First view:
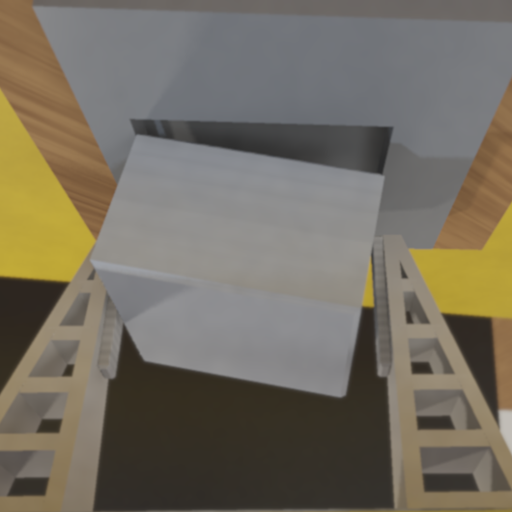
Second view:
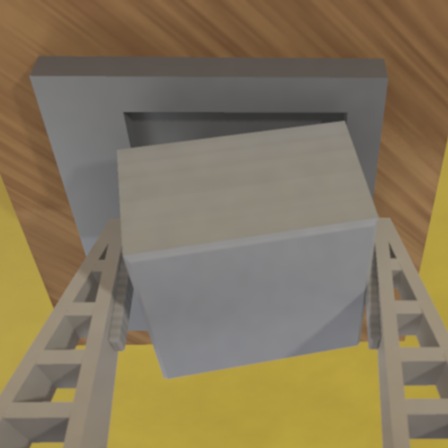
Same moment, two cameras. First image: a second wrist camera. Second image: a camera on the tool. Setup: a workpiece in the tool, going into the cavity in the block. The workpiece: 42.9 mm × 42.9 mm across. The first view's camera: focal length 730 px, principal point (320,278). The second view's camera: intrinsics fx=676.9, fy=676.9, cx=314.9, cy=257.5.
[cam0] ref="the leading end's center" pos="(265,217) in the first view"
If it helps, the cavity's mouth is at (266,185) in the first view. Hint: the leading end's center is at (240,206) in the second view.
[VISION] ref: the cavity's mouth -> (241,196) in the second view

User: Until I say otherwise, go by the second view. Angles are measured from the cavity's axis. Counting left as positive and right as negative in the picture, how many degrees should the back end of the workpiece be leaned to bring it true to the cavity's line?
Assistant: 11°
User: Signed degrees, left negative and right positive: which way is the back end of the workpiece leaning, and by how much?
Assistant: +11°
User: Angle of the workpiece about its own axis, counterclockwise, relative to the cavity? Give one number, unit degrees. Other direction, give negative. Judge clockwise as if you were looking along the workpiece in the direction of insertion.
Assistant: 1
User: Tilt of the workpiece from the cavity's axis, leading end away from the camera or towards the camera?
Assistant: Towards
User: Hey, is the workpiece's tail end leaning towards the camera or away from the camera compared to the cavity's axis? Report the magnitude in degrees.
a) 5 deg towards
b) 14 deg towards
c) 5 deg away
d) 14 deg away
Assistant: c
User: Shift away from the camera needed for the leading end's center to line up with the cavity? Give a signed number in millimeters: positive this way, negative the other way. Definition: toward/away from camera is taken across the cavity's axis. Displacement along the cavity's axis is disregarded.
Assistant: 2.2
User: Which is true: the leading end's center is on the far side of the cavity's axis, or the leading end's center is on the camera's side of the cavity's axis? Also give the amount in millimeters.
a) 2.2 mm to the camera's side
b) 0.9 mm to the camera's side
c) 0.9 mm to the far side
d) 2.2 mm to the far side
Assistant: a
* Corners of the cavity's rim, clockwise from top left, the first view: (129,118), (393,126), (368,234), (170,229)
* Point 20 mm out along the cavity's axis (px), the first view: (262,280)
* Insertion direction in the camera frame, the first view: [0.01, -0.94, 0.35]
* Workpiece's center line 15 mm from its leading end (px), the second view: (251,262)
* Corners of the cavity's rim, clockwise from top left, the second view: (123,111), (347,112), (335,263), (154,264)
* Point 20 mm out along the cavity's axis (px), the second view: (238,262)
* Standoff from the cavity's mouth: 5.9 mm
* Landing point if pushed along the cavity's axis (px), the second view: (241,188)
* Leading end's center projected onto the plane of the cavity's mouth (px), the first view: (266,190)
